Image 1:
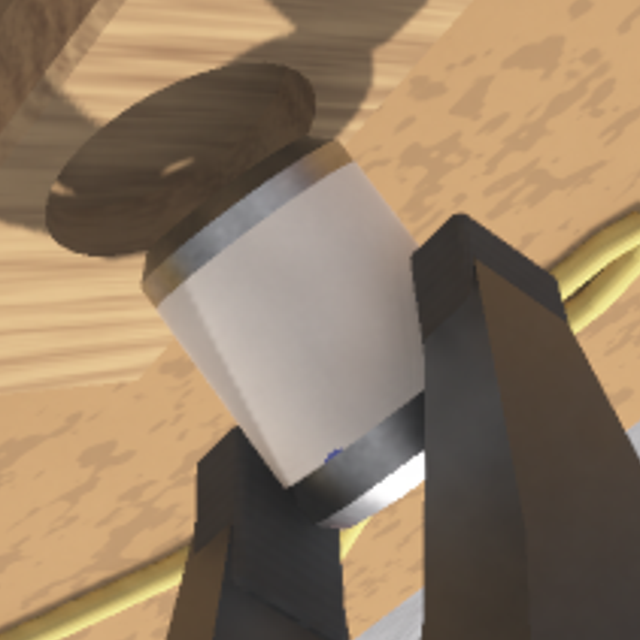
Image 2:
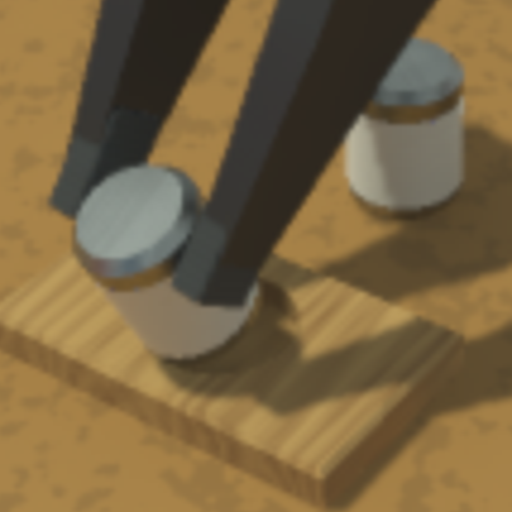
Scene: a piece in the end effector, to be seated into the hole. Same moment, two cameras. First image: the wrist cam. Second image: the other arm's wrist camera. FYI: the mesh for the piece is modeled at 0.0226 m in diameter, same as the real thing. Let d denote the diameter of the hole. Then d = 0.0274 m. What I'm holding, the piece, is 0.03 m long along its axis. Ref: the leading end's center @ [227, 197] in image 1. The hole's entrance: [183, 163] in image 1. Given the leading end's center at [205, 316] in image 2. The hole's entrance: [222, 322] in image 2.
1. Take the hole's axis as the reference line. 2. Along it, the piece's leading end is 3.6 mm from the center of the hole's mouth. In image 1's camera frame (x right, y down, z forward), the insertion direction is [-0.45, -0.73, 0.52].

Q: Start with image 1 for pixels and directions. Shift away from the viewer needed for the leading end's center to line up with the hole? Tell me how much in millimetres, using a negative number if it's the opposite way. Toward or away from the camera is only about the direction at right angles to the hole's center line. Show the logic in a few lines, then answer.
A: Image 1: leading end at [227, 197], hole at [183, 163]
Image 2: leading end at [205, 316], hole at [222, 322]
Let g be the gap along the axis, d the offset away from image 1's camera, and s the offset to the right in image 1
s ≈ 1.9 mm
In image 1 it looks 4.7 mm out along the axis: 0.88 g + 0.47 d = 4.7
In image 2 it looks -2.8 mm across the axis (right is positive): -0.99 d + 0.16 s = -2.8
Solving: g = 3.7 mm, d = 3.1 mm
Final answer: -3.1
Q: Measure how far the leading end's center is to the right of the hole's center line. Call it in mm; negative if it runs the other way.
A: 1.9
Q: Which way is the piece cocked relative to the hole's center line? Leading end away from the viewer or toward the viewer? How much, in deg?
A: 21 degrees toward
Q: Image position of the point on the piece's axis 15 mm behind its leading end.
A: [326, 329]
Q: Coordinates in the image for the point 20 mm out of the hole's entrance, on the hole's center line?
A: [285, 342]
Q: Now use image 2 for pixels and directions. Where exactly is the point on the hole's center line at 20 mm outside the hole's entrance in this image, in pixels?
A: [212, 231]
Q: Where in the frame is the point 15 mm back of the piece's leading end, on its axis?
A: [168, 266]
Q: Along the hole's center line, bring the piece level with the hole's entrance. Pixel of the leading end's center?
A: [207, 332]
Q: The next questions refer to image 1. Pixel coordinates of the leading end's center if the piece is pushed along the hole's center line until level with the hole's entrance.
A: [210, 167]
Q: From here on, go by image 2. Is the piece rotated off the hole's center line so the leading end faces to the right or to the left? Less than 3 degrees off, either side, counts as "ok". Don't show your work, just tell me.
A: right
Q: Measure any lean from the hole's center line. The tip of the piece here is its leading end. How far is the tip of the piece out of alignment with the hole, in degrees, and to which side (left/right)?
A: 20 degrees, right
